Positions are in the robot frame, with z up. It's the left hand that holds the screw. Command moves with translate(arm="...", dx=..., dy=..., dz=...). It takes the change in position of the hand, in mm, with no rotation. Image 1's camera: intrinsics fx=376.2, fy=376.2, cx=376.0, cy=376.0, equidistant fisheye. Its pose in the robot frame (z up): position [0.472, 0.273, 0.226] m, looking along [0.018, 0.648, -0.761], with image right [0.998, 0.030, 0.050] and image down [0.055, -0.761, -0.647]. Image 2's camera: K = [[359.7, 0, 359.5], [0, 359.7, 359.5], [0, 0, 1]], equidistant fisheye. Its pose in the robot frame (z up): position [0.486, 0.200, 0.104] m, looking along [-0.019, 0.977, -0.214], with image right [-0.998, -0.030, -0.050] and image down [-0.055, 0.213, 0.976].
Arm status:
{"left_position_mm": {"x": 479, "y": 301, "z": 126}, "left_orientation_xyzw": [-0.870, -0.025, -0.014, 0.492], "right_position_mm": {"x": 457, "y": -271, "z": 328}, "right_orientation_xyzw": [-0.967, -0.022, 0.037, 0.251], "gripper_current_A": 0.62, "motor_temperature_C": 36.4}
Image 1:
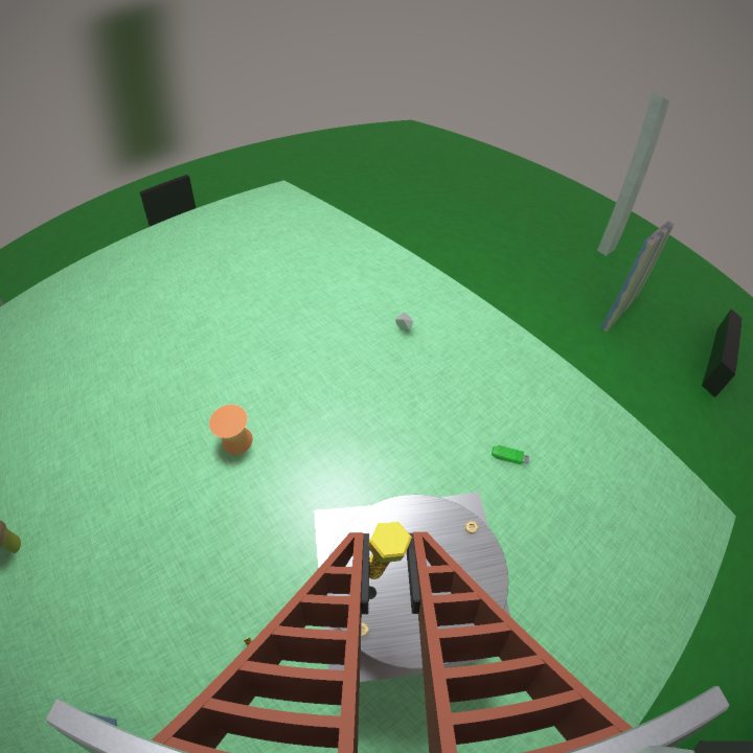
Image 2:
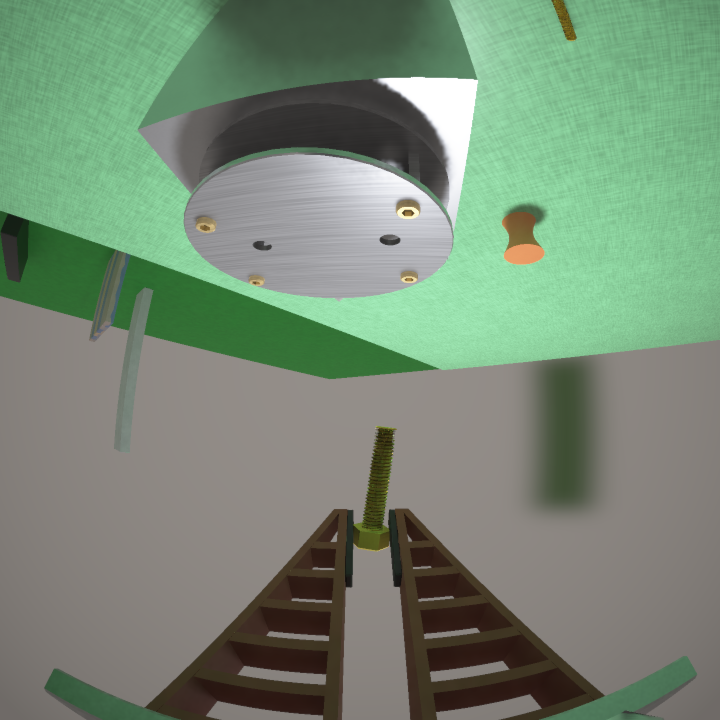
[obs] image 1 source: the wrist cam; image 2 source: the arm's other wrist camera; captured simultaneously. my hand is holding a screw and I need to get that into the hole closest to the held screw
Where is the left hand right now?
{"x": 479, "y": 301, "z": 126}

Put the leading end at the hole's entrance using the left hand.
translate(arm="left", dx=1, dy=0, dz=-57)
